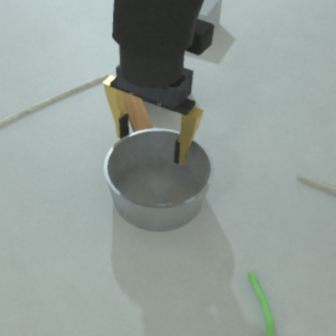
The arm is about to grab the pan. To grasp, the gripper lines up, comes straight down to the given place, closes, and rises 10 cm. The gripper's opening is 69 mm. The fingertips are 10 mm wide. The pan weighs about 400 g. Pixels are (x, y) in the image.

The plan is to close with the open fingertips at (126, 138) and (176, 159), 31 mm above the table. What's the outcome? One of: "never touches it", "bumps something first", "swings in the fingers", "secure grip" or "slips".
swings in the fingers
